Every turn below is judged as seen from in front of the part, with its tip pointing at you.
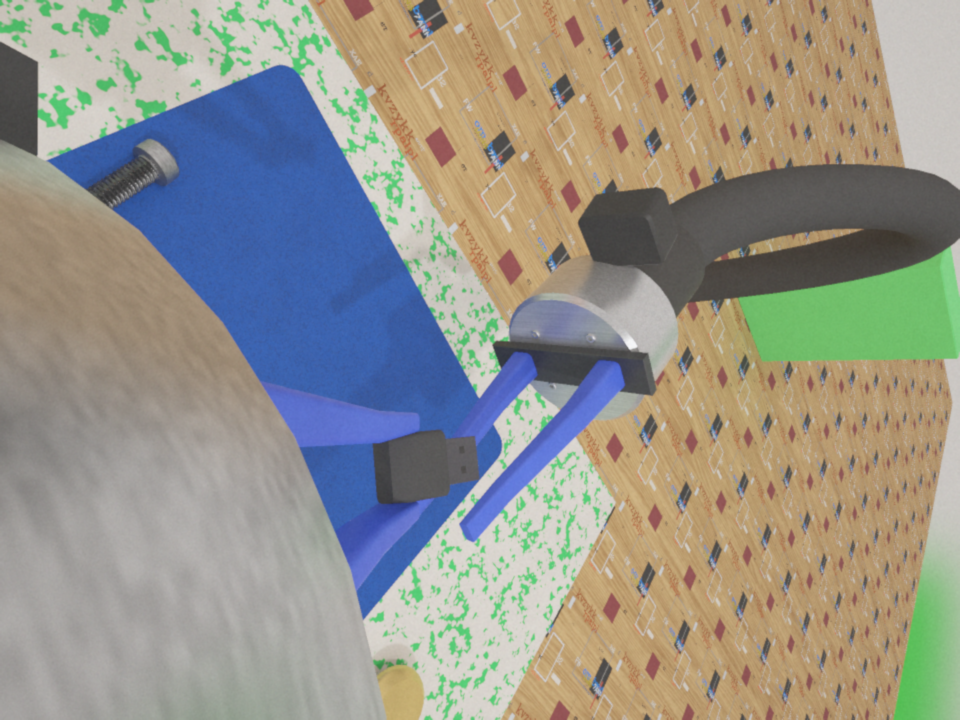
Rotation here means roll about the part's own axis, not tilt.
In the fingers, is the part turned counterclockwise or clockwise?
Clockwise
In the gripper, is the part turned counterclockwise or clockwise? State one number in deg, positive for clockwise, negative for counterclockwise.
+8
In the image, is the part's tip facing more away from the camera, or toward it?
Away
